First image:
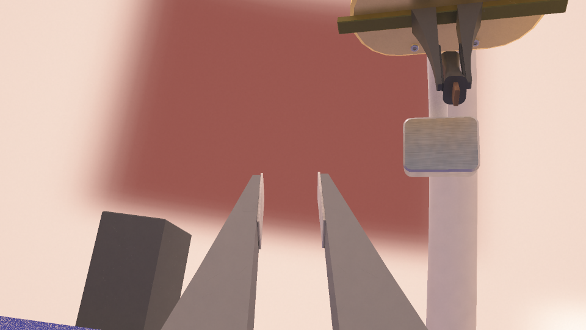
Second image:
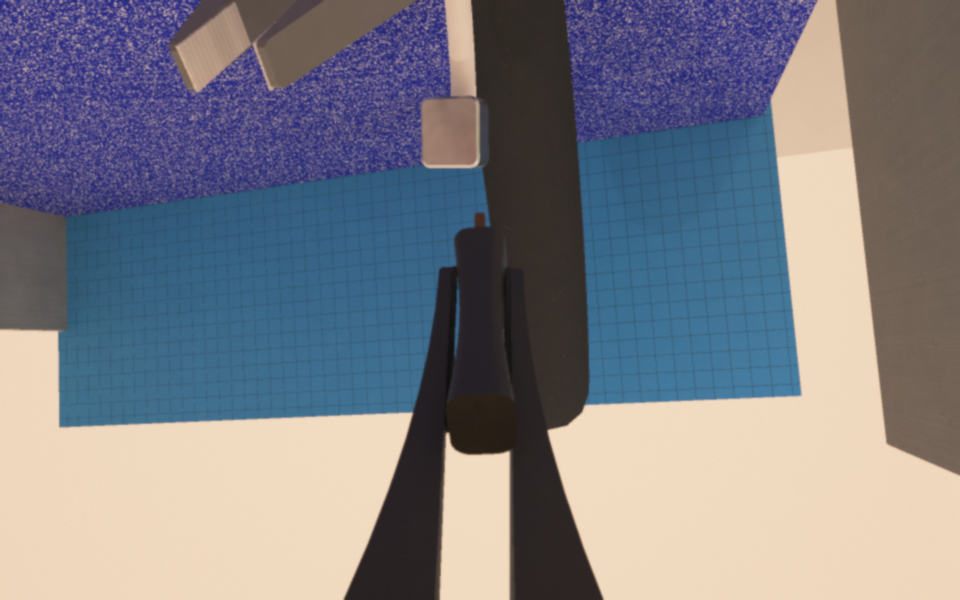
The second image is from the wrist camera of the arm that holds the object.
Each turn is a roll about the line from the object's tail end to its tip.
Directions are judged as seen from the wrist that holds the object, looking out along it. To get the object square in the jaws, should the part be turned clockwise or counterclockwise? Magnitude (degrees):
4 degrees clockwise

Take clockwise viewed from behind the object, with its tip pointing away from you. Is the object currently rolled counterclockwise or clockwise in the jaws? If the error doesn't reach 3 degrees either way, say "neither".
Counterclockwise
